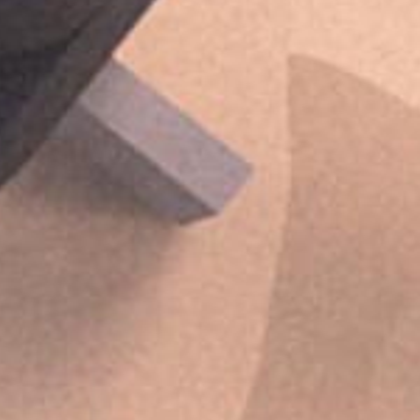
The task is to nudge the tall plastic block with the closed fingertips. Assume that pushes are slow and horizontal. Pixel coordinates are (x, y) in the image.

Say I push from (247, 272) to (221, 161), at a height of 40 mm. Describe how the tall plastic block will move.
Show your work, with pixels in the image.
In the image, it goes mostly up.
The center of mass is at (140, 143).
The push's line passes right of the center of mass.
Pushing up, right of the center of mass, turns it counterclockwise.
Answer: It slides, and turns counterclockwise by about 20° (seen from above).
